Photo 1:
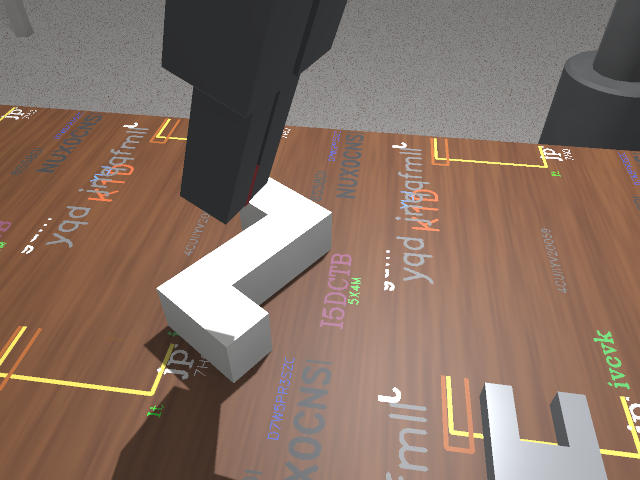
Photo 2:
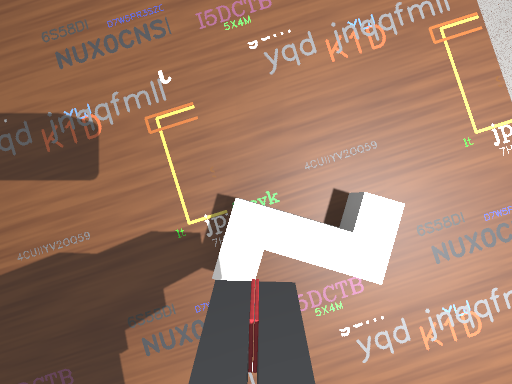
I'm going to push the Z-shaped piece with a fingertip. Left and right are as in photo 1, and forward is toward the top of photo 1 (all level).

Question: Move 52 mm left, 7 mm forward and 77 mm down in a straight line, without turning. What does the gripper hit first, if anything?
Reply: The Z-shaped piece
